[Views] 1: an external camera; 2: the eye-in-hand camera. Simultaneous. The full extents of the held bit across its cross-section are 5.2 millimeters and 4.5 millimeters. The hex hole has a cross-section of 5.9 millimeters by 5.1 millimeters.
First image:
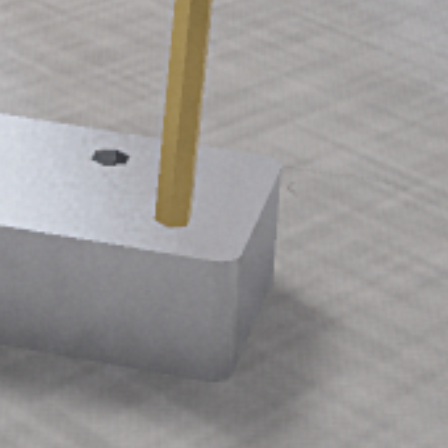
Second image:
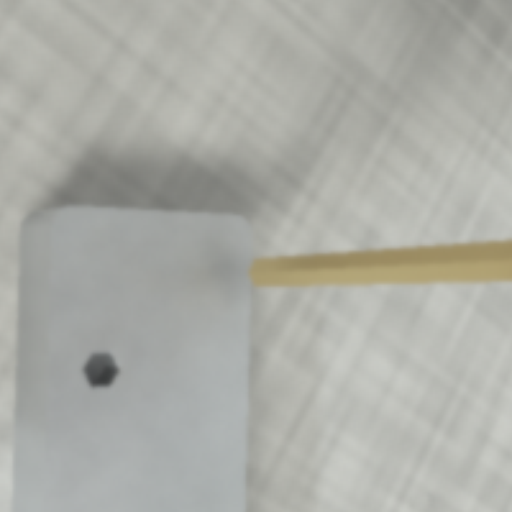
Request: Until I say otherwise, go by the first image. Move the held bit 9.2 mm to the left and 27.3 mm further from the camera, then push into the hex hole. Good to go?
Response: No. Swing the held bit's tail end 4° further from the camera, pivoting on its tip. Then make that move, and guide it straight in.
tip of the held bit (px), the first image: (172, 220)
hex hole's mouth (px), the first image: (110, 157)
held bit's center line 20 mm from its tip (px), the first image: (185, 88)
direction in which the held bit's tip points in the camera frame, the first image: [-0.09, 0.93, 0.36]
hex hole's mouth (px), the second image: (101, 370)
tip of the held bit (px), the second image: (260, 272)
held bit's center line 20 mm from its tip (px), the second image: (337, 269)
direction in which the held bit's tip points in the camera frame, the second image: [-0.48, 0.04, 0.88]
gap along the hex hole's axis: 4.6 mm
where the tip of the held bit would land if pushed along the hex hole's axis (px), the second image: (246, 272)
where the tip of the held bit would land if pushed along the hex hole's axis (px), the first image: (171, 250)
